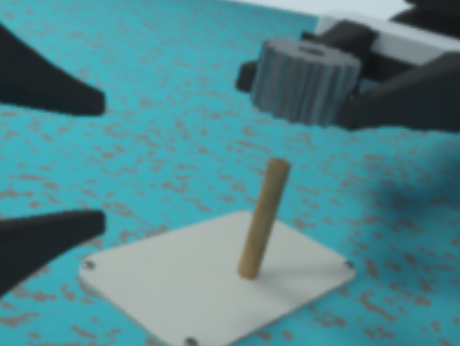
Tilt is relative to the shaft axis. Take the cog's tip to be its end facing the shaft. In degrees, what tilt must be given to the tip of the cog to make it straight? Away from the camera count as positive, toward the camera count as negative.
-3°
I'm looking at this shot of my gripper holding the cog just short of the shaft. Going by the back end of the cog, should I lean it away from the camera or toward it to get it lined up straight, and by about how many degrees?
Away from the camera, 3°
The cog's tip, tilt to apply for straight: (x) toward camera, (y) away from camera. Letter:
x
